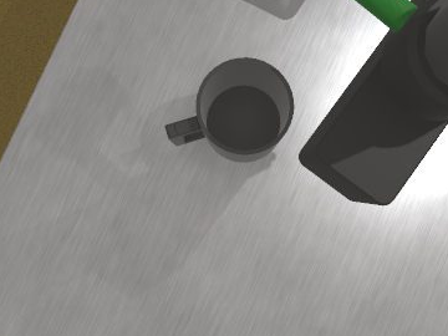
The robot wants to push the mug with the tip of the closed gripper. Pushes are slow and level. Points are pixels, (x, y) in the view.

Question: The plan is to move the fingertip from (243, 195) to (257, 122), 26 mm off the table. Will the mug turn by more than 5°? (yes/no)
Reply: yes
